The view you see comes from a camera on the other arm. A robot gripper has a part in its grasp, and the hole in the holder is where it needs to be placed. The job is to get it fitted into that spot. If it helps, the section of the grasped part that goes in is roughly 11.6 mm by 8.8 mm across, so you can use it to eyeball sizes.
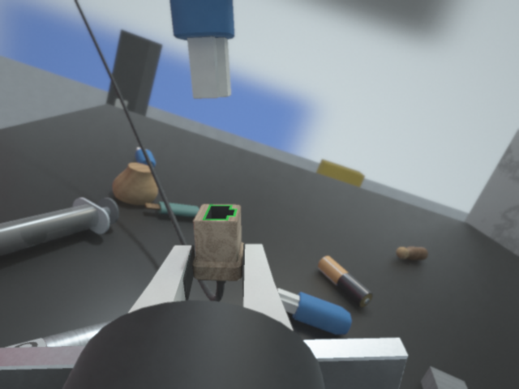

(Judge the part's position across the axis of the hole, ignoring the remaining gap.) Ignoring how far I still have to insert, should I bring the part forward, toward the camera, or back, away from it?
I should bring it back.
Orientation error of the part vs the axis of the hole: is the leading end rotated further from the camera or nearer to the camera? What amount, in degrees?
0 degrees
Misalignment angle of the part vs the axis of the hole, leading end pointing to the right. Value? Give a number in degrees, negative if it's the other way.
+2
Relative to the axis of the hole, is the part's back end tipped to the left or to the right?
left
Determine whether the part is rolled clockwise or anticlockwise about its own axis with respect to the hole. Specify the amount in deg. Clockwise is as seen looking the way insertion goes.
clockwise, 4 degrees
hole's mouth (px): [218, 212]
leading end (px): [210, 96]
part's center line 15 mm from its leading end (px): [205, 38]
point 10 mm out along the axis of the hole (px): [217, 186]
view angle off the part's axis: 86 degrees
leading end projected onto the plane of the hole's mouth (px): [216, 231]
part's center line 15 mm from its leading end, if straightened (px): [207, 38]
